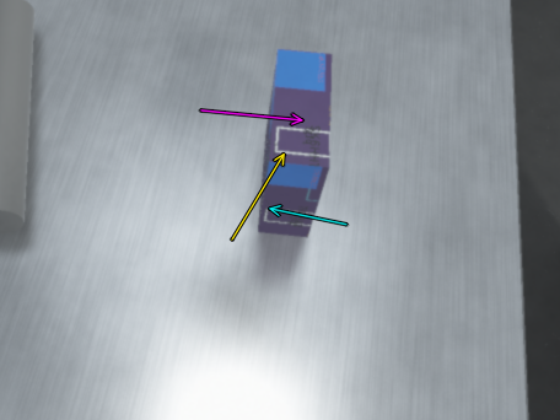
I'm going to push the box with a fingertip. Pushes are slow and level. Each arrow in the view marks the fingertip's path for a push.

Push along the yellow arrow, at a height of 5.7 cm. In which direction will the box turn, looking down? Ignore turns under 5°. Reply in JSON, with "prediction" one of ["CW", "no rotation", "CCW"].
{"prediction": "no rotation"}
